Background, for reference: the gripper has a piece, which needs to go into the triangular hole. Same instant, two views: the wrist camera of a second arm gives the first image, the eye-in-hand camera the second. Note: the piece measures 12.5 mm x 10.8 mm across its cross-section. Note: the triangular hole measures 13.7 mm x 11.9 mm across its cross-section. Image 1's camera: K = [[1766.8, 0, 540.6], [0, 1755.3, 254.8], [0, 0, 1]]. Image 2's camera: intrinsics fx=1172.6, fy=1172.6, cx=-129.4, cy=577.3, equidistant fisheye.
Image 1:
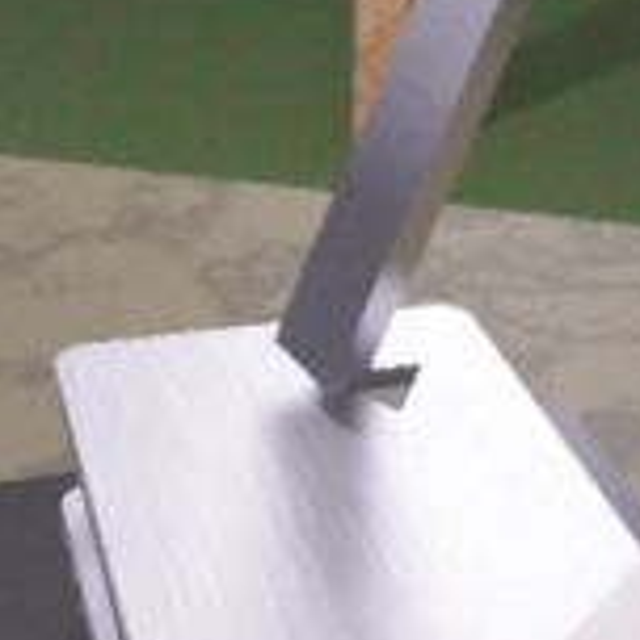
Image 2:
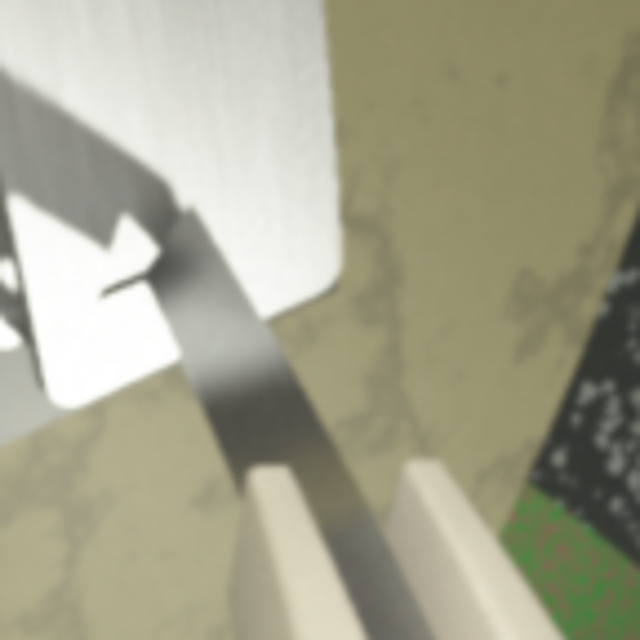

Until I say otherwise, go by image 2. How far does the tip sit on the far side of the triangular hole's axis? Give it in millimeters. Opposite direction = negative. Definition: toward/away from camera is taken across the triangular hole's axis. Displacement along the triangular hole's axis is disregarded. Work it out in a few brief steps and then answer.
Image 2: tip at (187, 250), triangular hole at (134, 260)
Image 1: tip at (324, 369), triangular hole at (381, 382)
Let g be the gap along the axis, d the offset away from image 2's camera, and s the offset downward in image 2
s ≈ -5.0 mm
In image 2 it looks 5.3 mm out along the axis: 0.64 g + 0.77 d + 0.02 s = 5.3
In image 1 it looks -6.8 mm across the axis (right is positive): -0.86 d + 0.51 s = -6.8
Solving: g = 2.5 mm, d = 4.9 mm
=> +4.9

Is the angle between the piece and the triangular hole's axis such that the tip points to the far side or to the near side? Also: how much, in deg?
15 degrees to the far side

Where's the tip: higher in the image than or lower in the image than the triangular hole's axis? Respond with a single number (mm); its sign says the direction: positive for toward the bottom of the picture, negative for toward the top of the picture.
-5.0

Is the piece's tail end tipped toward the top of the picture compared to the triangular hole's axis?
no

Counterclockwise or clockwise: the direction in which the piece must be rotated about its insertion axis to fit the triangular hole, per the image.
counterclockwise

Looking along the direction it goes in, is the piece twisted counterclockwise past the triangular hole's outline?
No.
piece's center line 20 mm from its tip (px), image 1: (388, 220)
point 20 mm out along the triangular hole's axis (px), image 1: (386, 230)
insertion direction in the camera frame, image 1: [-0.06, 0.91, 0.41]
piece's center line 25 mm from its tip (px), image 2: (239, 344)
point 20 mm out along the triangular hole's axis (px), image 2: (223, 319)
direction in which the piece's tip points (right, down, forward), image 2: [-0.02, -0.66, 0.75]
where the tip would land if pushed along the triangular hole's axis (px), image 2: (177, 243)
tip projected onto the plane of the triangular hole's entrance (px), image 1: (323, 388)
